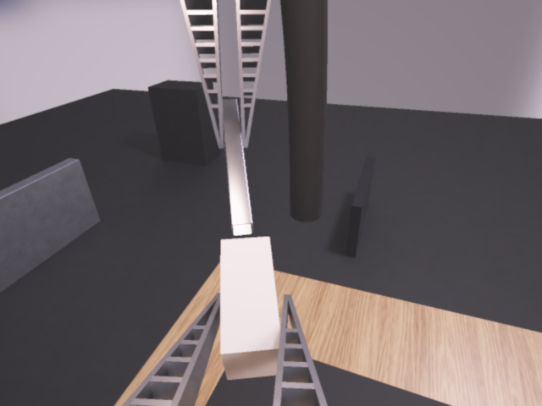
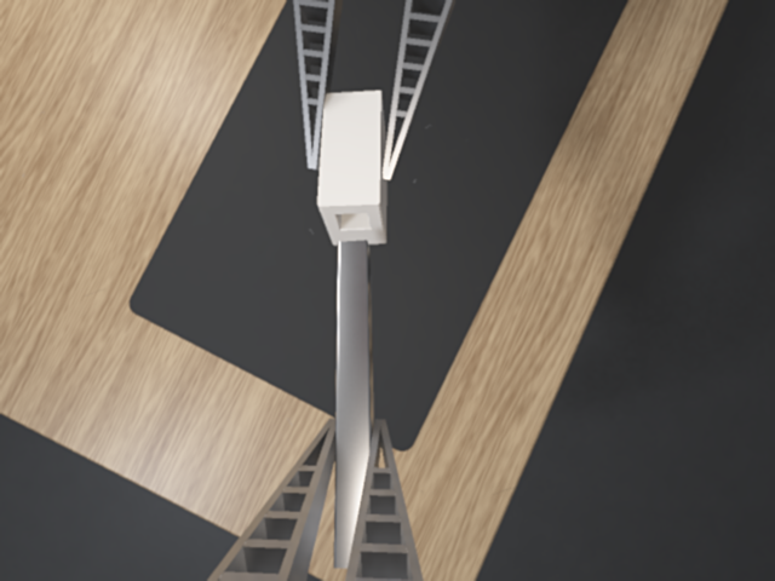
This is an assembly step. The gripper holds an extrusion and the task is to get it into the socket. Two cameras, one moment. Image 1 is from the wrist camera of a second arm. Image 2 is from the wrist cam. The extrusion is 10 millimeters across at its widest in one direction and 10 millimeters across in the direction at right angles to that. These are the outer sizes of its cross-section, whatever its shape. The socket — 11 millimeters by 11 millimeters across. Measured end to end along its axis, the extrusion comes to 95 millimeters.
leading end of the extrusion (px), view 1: (242, 229)
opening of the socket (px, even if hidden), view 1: (246, 253)
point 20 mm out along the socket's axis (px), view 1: (244, 219)
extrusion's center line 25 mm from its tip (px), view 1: (238, 189)
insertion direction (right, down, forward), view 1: [0.10, 0.74, -0.67]
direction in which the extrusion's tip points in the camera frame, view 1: [0.14, 0.79, -0.60]
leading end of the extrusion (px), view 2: (354, 248)
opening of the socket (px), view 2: (353, 222)
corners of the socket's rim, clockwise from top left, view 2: (335, 214), (367, 213), (370, 228), (340, 229)
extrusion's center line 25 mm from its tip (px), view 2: (354, 315)
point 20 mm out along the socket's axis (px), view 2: (352, 273)
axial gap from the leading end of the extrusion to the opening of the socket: 11.8 mm
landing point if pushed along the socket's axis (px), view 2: (355, 218)
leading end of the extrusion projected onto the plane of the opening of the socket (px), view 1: (243, 250)
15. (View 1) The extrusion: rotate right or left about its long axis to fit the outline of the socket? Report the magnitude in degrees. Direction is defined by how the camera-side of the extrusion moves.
0 degrees
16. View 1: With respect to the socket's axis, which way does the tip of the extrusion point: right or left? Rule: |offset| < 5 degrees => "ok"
ok
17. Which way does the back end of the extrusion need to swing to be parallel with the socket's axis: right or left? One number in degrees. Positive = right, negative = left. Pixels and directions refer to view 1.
+2
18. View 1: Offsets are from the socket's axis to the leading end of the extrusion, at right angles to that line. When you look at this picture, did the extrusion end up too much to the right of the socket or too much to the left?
left
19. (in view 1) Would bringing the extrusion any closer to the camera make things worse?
Yes
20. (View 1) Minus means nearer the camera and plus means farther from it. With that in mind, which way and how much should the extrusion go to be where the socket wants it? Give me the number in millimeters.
+2.4 mm
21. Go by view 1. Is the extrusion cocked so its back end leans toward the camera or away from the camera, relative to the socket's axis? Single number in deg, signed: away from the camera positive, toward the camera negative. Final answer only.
-5
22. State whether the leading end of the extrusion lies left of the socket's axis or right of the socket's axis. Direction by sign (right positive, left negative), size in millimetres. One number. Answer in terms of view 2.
+0.6
